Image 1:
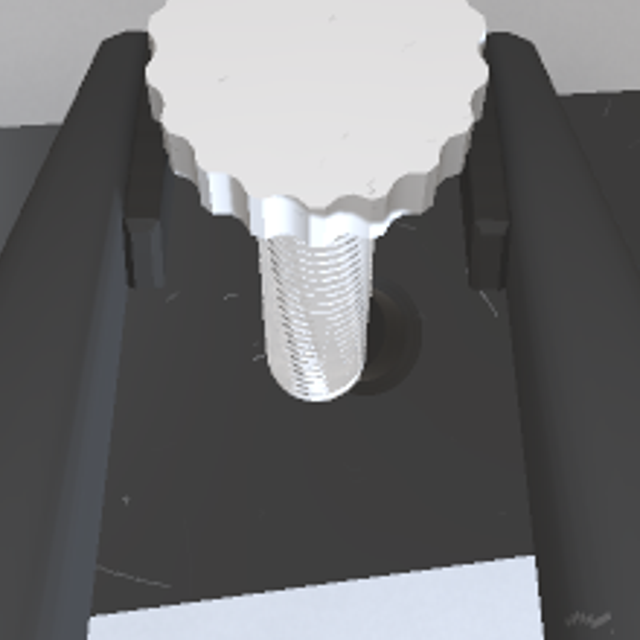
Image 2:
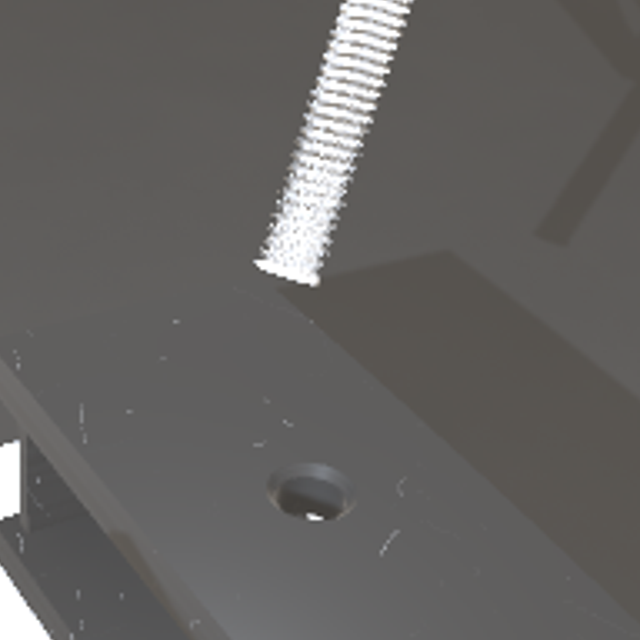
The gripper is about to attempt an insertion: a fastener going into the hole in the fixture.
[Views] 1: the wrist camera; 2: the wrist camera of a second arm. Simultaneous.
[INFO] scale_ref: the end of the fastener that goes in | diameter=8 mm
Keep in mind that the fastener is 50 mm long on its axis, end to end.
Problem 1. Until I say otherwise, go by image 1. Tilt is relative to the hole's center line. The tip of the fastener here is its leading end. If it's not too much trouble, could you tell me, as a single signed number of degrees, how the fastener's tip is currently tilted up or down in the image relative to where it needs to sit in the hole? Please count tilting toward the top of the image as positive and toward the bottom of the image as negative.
-19°

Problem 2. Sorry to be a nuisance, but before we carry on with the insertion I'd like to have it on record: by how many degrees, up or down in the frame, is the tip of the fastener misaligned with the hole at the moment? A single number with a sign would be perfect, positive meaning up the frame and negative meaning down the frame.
-19°

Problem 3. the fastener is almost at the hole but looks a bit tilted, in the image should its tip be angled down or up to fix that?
its tip should be angled up.

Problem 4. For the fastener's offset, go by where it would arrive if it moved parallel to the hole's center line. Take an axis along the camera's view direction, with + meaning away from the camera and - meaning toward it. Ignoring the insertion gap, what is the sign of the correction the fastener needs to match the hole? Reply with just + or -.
+

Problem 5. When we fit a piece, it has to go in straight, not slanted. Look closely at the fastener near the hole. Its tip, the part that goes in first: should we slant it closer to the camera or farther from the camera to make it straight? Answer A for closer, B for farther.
A
